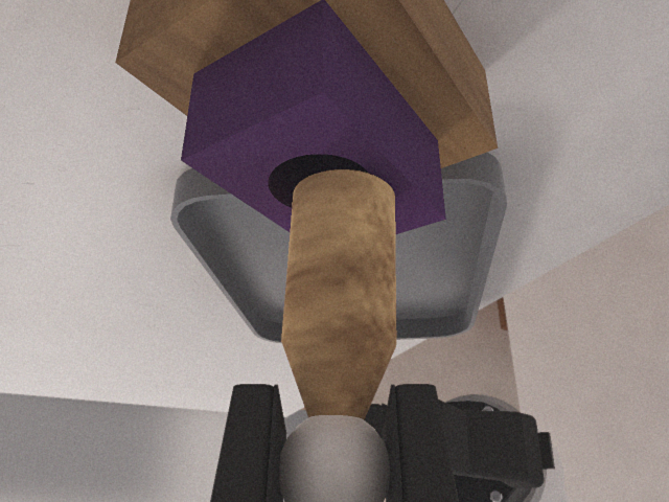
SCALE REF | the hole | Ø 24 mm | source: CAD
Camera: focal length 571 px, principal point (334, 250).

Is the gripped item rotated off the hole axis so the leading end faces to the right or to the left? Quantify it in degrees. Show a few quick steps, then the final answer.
Leading end at (344, 196)
50 mm back along its center line: (336, 416)
If it were straight, that would be at (345, 415)
The difference has a component of 9.6 px to the left
At about 5.14 px/mm, that's 9.6 / 5.14 = 1.9 mm
Its tail end leans asin(1.9 / 50) = 2° that way, so its leading end points to the right
Answer: right, 2°

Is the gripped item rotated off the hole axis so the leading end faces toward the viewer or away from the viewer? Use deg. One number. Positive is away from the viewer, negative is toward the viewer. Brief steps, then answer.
Leading end at (344, 196)
50 mm back along its center line: (336, 416)
If it were straight, that would be at (345, 415)
The difference has a component of 1.8 px away from the viewer
At about 1.05 px/mm, that's 1.8 / 1.05 = 1.7 mm
Its tail end leans asin(1.7 / 50) = 2° that way, so its leading end points toward the viewer
Answer: -2

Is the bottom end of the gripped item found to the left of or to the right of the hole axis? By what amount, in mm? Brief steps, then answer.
Leading end at (344, 196), hole at (320, 185)
Gap along the axis ≈ 0.9 mm
Pushed straight in, it lands at (343, 193)
Its miss has a component of 23.6 px to the right
Scale that way ≈ 4.32 px/mm
Offset = 23.6 / 4.32 = 5.5 mm
Answer: right, 5.5 mm

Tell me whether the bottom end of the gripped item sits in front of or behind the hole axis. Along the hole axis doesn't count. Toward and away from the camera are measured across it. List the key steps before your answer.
Leading end at (344, 196), hole at (320, 185)
Gap along the axis ≈ 0.9 mm
Pushed straight in, it lands at (343, 193)
Its miss has a component of 7.3 px away from the viewer
Scale that way ≈ 2.4 px/mm
Offset = 7.3 / 2.4 = 3.0 mm
Answer: behind
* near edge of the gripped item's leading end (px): (344, 169)
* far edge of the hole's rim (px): (321, 213)
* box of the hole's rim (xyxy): [268, 154, 372, 213]
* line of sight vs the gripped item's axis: 59°
